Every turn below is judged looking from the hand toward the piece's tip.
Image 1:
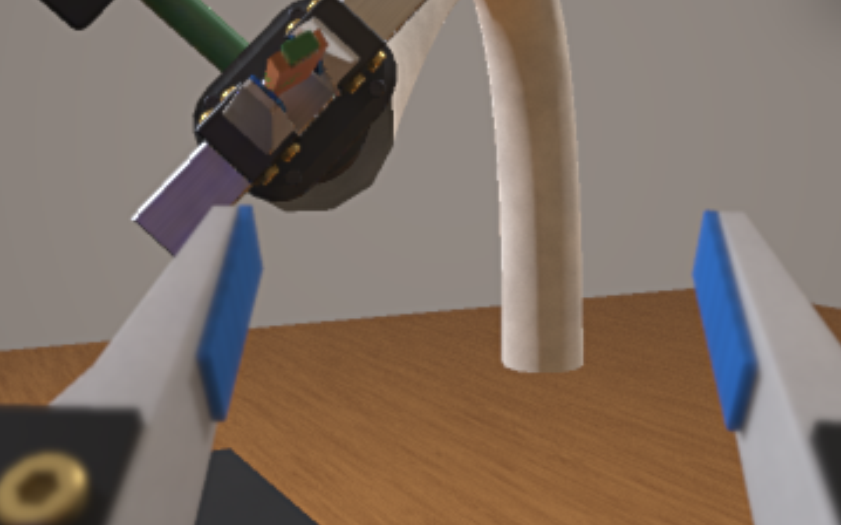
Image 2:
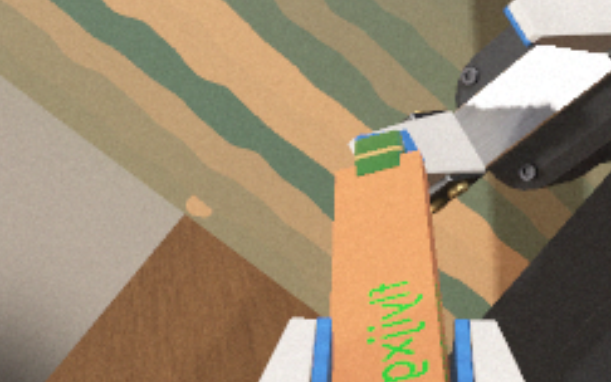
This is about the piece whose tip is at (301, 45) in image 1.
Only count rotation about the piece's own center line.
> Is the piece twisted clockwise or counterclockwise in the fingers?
counterclockwise
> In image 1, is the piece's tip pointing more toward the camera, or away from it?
toward
